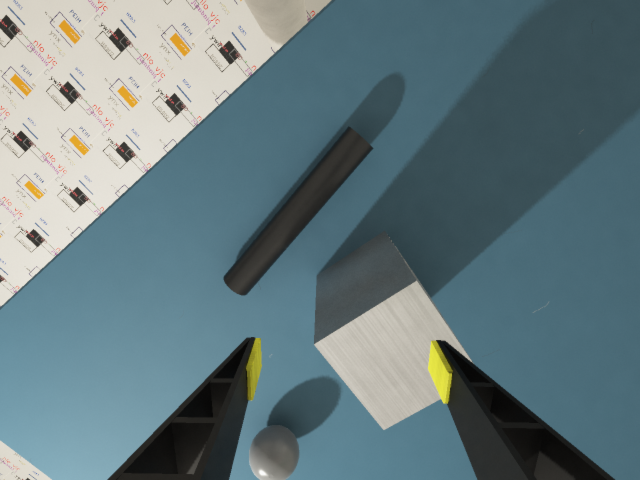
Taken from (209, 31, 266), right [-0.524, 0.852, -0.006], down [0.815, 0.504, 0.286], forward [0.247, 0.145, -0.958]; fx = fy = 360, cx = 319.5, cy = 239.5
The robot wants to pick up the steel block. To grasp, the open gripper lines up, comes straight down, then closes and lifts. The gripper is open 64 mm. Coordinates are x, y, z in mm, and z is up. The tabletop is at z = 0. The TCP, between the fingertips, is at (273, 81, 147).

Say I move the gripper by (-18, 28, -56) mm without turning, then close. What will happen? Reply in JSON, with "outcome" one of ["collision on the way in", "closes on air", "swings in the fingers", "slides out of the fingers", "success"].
{"outcome": "slides out of the fingers"}

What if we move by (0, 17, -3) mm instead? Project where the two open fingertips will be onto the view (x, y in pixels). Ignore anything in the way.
(301, 367) and (463, 369)

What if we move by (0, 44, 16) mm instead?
(361, 433) and (540, 436)

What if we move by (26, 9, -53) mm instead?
(268, 337) and (386, 339)

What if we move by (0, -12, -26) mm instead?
(247, 305) and (390, 307)
